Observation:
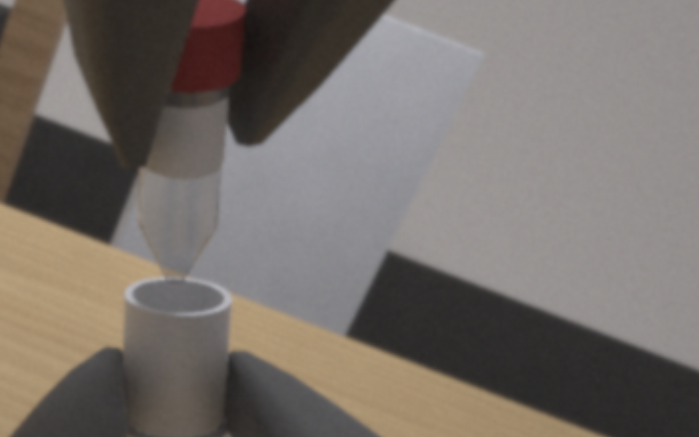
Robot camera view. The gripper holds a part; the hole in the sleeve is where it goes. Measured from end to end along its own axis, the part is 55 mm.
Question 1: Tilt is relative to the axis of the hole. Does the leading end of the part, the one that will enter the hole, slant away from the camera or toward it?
away

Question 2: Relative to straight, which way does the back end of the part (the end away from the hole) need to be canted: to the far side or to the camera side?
Far side
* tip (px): (174, 278)
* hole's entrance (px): (177, 295)
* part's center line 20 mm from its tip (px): (179, 191)
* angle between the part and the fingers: 26.6°
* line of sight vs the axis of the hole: 69.2°
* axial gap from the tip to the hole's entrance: 2.9 mm
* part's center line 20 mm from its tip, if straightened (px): (179, 179)
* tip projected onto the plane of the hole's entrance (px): (173, 292)
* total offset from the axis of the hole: 1.7 mm
